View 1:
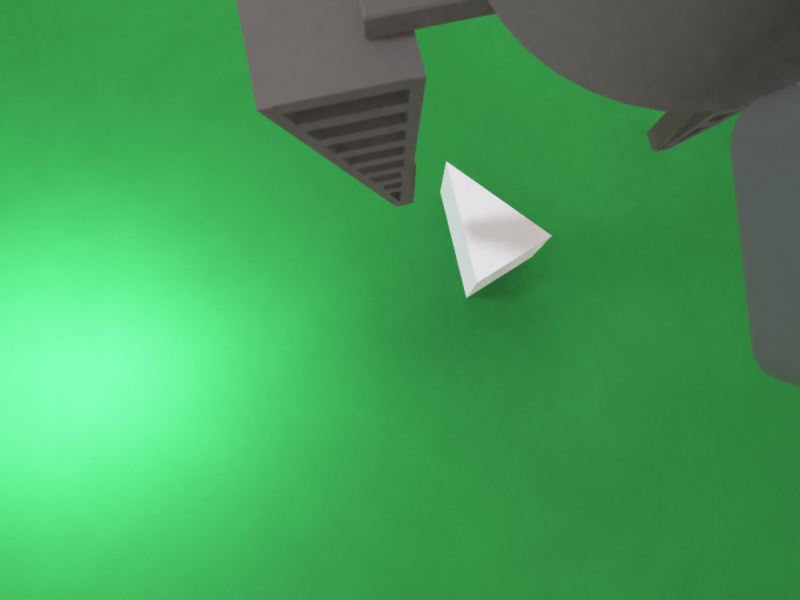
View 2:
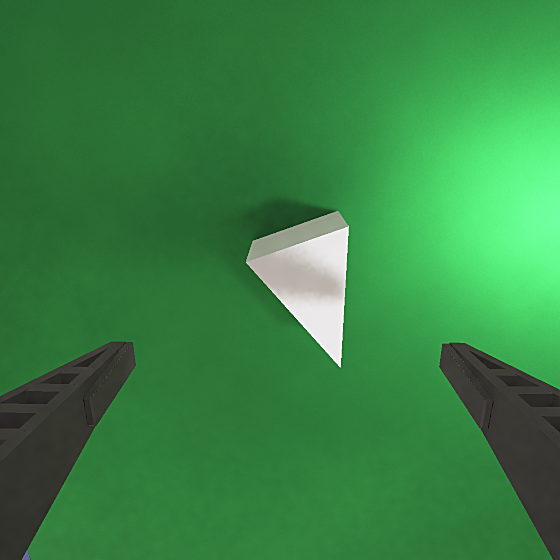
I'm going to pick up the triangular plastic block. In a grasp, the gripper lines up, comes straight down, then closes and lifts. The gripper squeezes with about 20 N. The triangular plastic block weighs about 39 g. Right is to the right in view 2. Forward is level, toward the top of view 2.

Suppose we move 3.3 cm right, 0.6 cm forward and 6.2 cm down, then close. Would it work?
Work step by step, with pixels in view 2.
Open fingertips: (254, 274) and (469, 275)
Their height above the table: 1.5 cm
Way in: clear.
The fingers overlap it by 2.1 cm from their tips.
Width at the pads: 2.6 cm
Once gripped, the pads press on it about 20° from head-on.
Weight: about 39 g
Center of mass: (309, 274), 0.3 cm horizontally from the middle of where it's gripped
The pads can hold that.
Answer: Yes
